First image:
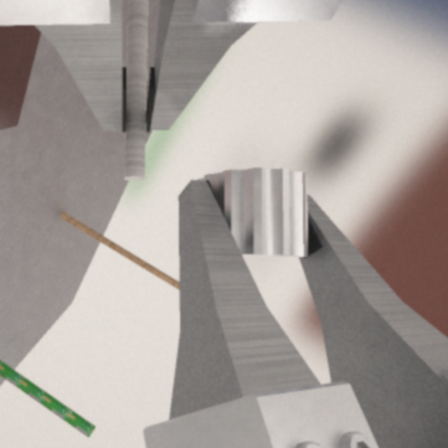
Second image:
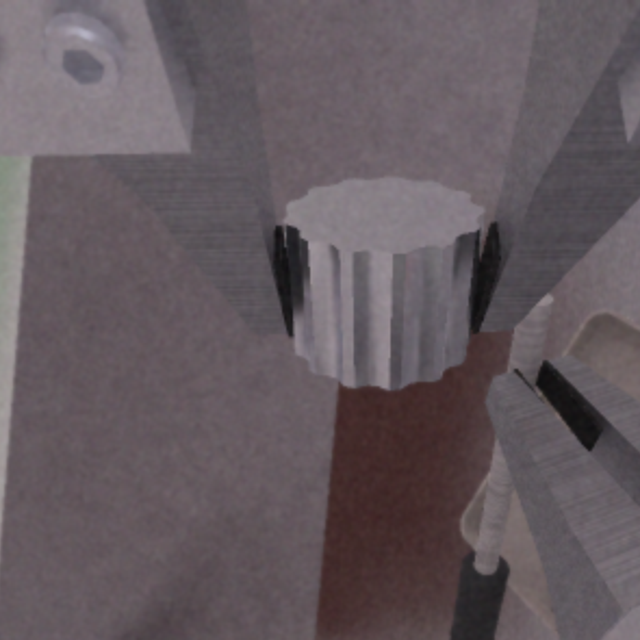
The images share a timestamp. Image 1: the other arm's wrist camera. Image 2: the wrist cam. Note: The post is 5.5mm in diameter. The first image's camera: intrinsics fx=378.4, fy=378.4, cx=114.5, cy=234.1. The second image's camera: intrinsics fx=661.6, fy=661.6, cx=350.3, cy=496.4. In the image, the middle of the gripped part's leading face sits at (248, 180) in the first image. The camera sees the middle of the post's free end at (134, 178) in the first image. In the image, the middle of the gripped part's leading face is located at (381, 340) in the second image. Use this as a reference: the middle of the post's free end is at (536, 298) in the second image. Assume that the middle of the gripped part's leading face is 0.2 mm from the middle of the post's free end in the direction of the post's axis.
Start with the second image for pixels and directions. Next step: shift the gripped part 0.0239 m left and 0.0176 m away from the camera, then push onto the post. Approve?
No. That move goes the wrong way. Shift the gripped part 0.0239 m right and 0.0176 m away from the camera. Then guide it straight on.
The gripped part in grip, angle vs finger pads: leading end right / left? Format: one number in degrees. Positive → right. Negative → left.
0
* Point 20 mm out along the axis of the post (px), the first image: (132, 254)
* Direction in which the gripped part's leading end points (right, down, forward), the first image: [0.02, -1.00, 0.07]
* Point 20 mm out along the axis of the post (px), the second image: (560, 172)
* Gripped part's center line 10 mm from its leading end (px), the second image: (382, 278)
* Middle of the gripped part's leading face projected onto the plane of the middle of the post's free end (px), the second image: (381, 341)
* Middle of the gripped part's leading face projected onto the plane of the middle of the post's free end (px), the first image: (248, 179)
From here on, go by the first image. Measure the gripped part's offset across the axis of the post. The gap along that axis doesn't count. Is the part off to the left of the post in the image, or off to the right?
It's off to the right.
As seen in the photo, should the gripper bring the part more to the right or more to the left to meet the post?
It should bring it more to the left.
